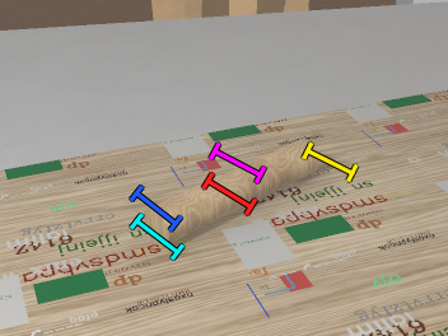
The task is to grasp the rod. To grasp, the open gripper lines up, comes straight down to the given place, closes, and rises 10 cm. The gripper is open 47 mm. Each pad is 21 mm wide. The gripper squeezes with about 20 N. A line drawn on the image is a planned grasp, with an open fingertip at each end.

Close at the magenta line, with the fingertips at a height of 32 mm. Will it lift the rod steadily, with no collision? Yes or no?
No
